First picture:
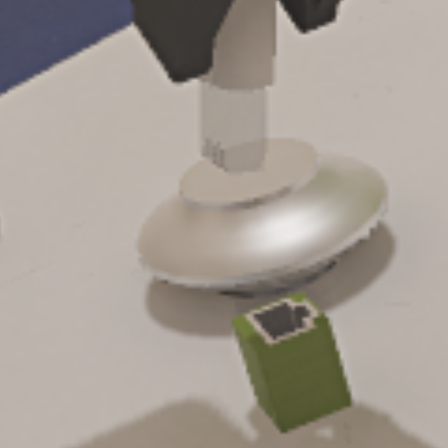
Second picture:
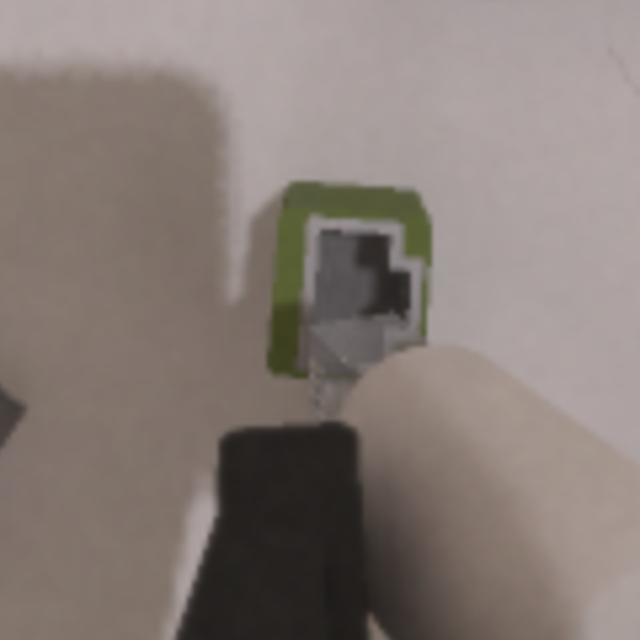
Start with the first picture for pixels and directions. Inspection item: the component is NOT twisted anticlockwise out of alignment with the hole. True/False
False
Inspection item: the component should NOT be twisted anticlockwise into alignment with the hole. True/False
True
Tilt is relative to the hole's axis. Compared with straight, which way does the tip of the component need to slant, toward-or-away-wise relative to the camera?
Away from the camera
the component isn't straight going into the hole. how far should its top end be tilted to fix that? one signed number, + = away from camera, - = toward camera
-3°
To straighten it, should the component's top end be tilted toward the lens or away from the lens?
Toward the lens, 3 degrees.
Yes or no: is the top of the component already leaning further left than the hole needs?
no
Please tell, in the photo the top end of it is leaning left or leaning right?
right
